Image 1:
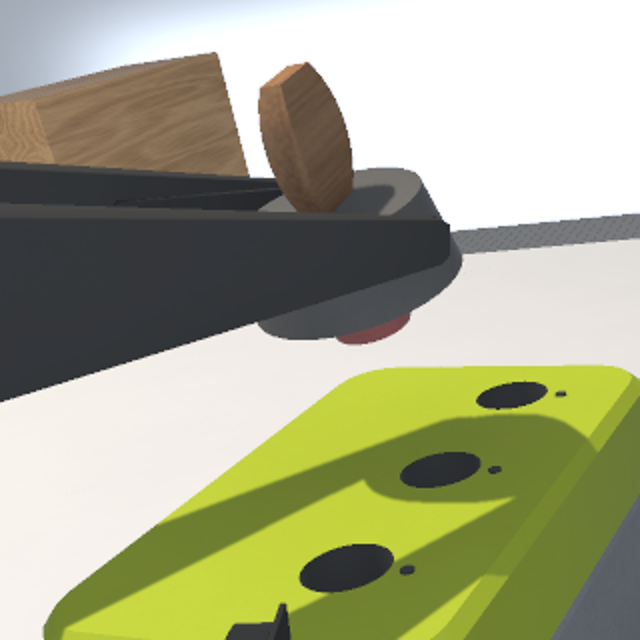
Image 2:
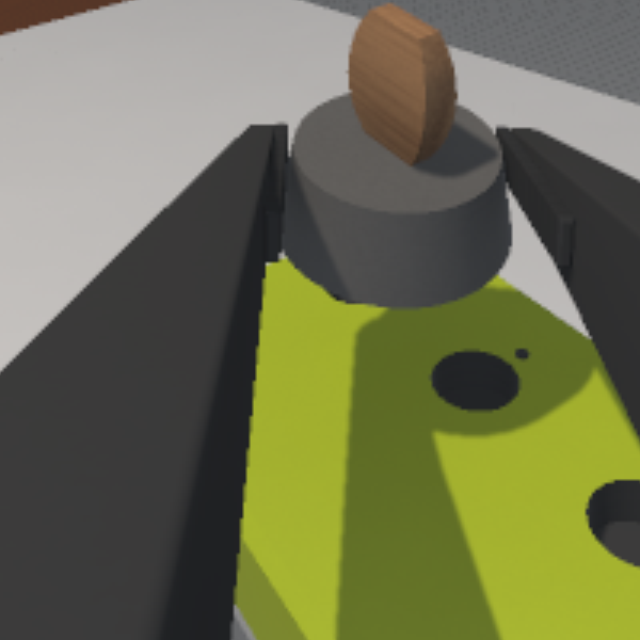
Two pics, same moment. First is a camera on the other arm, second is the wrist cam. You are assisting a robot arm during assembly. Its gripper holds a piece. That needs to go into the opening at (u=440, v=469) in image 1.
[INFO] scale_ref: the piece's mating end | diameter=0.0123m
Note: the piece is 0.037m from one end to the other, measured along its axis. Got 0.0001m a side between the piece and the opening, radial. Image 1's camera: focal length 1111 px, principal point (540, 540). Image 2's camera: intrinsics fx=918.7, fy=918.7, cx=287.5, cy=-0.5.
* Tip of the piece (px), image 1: (373, 325)
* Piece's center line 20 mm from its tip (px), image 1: (328, 198)
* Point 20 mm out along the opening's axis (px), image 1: (414, 344)
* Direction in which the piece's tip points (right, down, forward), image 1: [0.23, 0.77, 0.60]
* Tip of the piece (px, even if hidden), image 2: (389, 257)
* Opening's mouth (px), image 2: (475, 379)
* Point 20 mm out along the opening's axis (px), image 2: (473, 259)
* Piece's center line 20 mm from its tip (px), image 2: (396, 138)
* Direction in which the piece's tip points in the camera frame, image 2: [0.00, 0.89, 0.46]
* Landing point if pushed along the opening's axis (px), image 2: (395, 383)
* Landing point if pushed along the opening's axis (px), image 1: (401, 451)
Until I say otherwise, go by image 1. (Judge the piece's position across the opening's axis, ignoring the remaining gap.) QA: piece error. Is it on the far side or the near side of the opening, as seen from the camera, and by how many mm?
Far side, 10.2 mm
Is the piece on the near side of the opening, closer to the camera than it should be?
No
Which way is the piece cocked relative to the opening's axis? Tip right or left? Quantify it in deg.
6 degrees right
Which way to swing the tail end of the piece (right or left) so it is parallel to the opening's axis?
Right
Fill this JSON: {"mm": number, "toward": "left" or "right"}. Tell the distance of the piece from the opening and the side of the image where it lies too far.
{"mm": 5.3, "toward": "left"}
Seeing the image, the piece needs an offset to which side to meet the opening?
The right
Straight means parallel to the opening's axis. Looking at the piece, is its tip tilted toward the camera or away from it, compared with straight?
away
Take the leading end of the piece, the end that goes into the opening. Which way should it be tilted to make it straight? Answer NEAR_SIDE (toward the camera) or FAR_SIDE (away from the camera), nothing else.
NEAR_SIDE
